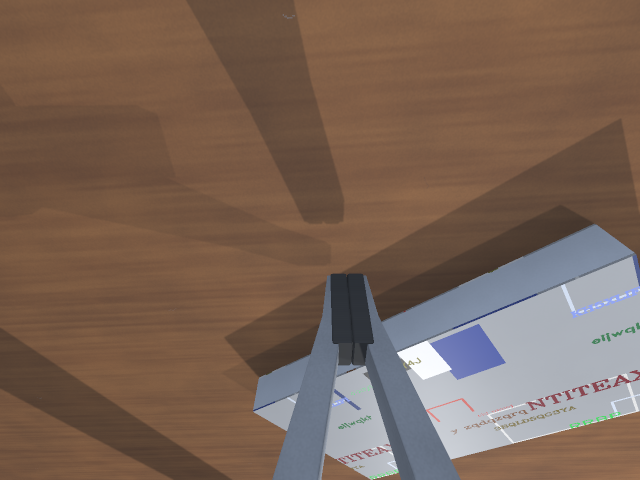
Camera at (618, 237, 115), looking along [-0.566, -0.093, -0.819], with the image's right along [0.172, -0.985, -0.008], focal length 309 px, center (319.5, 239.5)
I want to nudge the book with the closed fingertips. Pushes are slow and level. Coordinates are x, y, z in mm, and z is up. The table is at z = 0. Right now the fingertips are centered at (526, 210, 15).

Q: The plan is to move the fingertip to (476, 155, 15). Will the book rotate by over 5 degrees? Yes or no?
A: No

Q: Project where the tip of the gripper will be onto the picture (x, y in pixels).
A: (424, 363)

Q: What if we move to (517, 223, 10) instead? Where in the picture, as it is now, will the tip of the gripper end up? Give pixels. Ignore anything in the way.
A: (315, 287)

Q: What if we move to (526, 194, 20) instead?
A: (384, 298)
